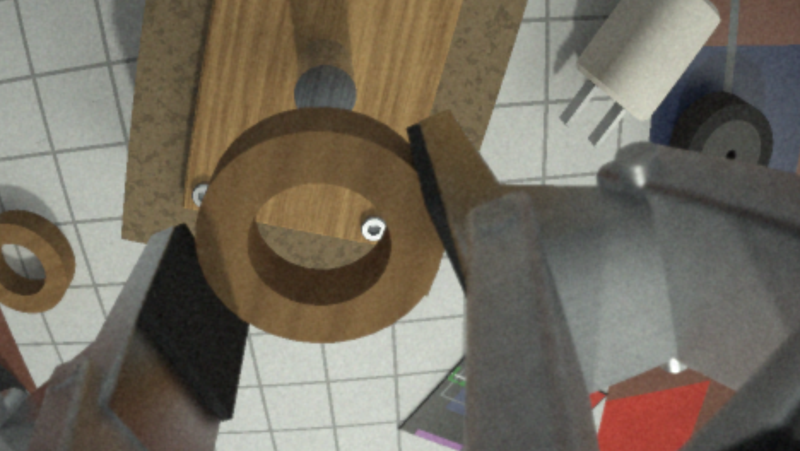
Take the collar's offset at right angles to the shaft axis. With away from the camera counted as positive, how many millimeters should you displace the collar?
-14 mm

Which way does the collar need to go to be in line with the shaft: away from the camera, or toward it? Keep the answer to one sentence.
It needs to go toward the camera.

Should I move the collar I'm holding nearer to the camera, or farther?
I should move it nearer.

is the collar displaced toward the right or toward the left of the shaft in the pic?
toward the left
